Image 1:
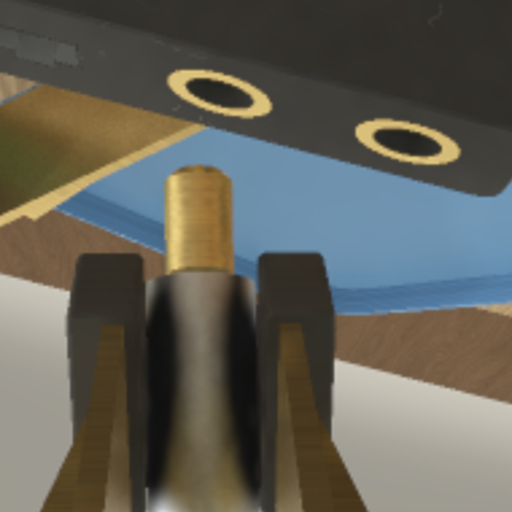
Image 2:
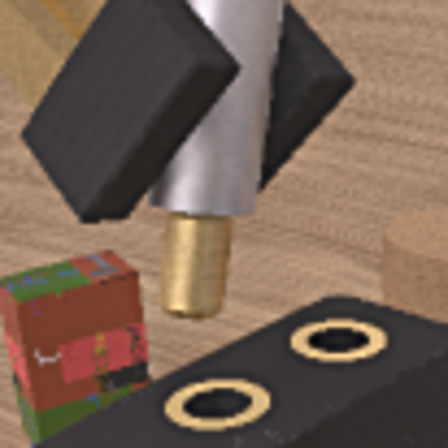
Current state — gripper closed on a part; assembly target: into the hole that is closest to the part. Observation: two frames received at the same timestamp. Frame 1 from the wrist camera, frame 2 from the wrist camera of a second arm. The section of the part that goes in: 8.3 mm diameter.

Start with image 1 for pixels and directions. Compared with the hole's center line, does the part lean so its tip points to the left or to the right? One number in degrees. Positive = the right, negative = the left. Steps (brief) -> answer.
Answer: Tip at (198, 172)
30 mm back along its center line: (202, 417)
If it were straight, that would be at (135, 409)
The difference has a component of 67.0 px to the right
At about 8.48 px/mm, that's 67.0 / 8.48 = 7.9 mm
Its tail end leans asin(7.9 / 30) = 15° that way, so its tip points to the left
Answer: -15
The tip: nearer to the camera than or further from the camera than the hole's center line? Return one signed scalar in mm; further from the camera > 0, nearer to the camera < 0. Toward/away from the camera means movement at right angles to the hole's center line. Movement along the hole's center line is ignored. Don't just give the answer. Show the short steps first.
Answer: Image 1: tip at (198, 172), hole at (219, 93)
Image 2: tip at (189, 314), hole at (217, 403)
Let g be the gap along the axis, d the offset away from image 1's camera, and s the offset to the right in image 1
s ≈ -0.1 mm
In image 1 it looks 9.7 mm out along the axis: 0.94 g + 0.35 d = 9.7
In image 2 it looks 11.7 mm out along the axis: 0.89 g - 0.36 d + 0.3 s = 11.7
Solving: g = 11.7 mm, d = -3.7 mm
Answer: -3.7
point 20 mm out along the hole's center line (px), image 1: (179, 243)
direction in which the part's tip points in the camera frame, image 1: [-0.02, -0.99, 0.15]
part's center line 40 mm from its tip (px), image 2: (226, 2)
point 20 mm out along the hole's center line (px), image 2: (205, 261)
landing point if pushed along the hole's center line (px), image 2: (197, 395)
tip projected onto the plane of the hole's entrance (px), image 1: (221, 82)
